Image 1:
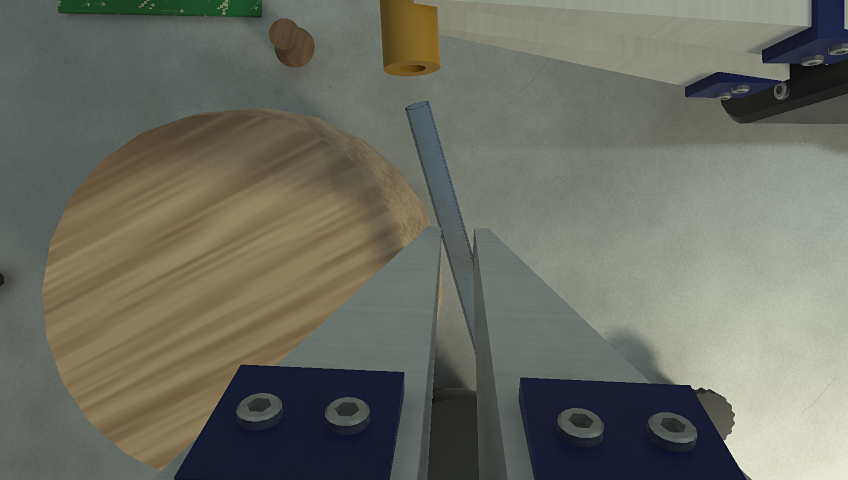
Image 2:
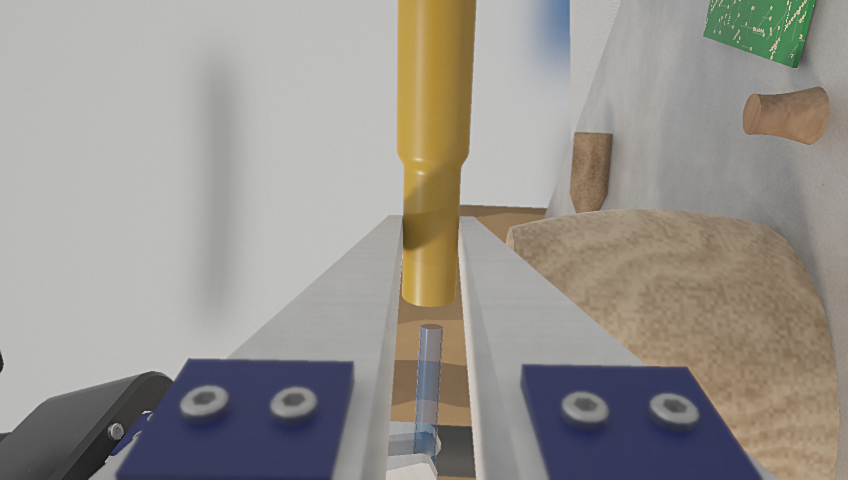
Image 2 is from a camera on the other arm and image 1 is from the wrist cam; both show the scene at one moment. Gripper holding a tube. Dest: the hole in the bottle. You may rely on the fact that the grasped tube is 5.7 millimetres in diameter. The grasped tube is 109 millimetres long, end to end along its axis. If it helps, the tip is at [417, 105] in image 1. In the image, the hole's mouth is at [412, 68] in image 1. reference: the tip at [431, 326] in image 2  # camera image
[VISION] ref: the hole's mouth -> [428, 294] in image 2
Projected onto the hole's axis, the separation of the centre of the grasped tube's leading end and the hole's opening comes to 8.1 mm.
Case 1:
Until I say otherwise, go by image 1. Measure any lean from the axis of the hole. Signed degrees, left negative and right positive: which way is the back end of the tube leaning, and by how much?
+12.8°
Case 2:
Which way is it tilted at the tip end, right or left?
left
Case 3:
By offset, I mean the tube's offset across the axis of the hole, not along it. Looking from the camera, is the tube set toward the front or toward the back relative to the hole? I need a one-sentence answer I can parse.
It is set toward the back.
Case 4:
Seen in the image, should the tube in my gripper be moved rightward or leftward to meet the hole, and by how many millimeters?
Leftward, 0.7 mm
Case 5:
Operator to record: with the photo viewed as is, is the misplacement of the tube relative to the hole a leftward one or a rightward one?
Rightward
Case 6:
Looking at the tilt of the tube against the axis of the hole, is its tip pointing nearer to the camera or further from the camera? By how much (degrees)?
Further, 1.0 degrees
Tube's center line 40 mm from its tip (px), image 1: [465, 274]
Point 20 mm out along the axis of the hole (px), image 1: [416, 157]
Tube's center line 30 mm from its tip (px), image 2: [425, 443]
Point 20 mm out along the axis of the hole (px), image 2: [426, 366]
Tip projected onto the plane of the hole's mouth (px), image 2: [432, 296]
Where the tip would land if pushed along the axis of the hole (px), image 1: [415, 69]
